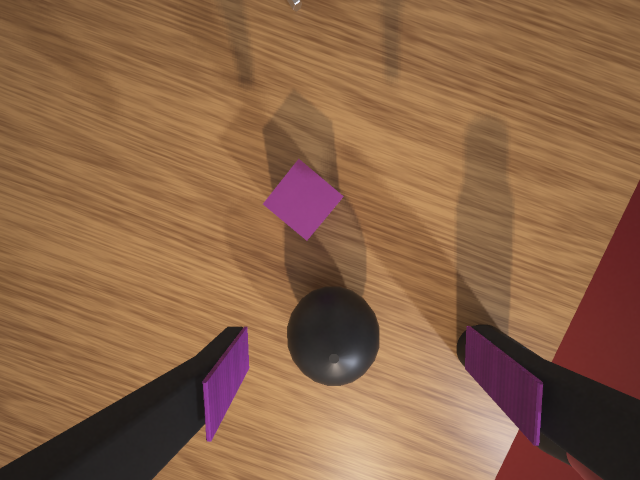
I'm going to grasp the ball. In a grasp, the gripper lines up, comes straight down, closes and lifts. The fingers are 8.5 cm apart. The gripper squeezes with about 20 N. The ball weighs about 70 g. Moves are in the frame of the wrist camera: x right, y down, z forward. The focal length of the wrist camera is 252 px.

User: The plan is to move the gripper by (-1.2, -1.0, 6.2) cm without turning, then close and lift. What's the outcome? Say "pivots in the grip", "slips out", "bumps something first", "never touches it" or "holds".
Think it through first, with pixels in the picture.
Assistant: Open fingertips: (257, 290) and (389, 289)
Their height above the table: 3.3 cm
Way in: clear.
The fingers overlap it by 1.8 cm from their tips.
They meet a corner or a slope.
That's too steep for friction to hold.
Answer: slips out

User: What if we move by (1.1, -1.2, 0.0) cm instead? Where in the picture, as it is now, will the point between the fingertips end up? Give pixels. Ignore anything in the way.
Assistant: (383, 317)

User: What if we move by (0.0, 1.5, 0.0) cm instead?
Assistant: (355, 385)

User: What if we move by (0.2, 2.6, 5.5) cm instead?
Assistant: (346, 351)

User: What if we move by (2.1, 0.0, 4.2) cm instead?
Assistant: (381, 315)

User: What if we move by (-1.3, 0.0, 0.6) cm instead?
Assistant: (321, 341)

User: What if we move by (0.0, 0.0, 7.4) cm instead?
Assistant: (340, 301)

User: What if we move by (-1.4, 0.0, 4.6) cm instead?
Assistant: (319, 313)

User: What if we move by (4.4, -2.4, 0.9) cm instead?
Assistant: (455, 282)
